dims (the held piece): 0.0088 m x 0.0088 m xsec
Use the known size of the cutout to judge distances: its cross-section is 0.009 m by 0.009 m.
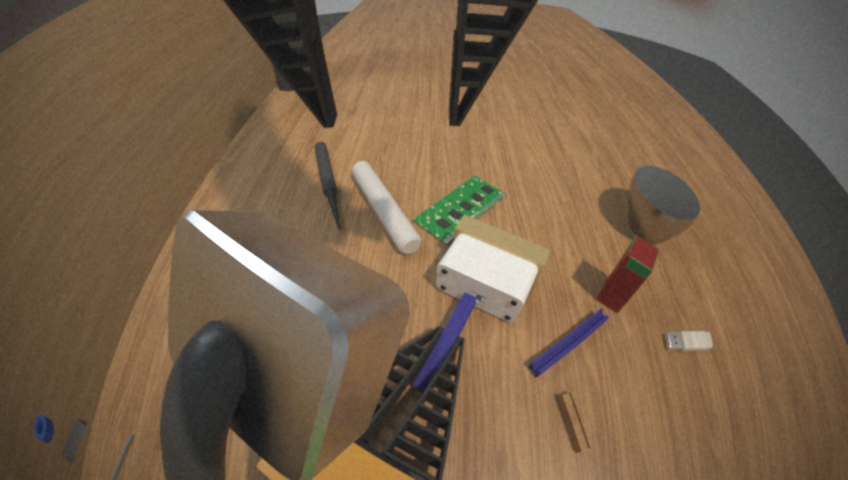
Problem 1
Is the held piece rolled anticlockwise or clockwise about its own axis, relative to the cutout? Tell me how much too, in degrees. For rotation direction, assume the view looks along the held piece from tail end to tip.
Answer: Unclear from this view: somewhere between 11° clockwise and 22° anticlockwise. A closer look or another angle would help.

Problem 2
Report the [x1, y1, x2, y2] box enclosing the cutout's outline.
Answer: [471, 291, 485, 304]

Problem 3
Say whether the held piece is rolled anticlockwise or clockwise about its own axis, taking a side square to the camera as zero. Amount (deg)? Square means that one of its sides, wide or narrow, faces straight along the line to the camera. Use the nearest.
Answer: Unclear from this view: probably between 8° clockwise and 25° anticlockwise. A closer look or another angle would help.

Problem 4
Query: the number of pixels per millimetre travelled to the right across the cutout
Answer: 1.6

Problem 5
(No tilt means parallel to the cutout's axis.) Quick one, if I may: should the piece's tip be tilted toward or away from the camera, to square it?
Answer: Away

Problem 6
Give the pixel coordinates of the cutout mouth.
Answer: (478, 298)

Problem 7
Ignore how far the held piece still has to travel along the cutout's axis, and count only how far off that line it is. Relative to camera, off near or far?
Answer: Far

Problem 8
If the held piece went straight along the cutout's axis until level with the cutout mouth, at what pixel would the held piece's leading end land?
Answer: (470, 296)

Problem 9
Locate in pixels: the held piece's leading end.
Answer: (470, 297)

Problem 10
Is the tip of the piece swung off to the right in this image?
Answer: No.

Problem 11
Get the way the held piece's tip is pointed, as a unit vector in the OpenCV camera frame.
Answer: [0.47, -0.72, 0.51]
